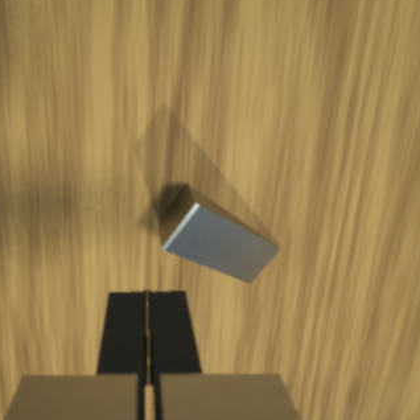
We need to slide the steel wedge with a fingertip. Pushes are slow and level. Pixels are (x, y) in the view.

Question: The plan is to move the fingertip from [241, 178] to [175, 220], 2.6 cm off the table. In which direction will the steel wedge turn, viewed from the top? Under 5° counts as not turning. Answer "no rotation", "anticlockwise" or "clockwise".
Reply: anticlockwise
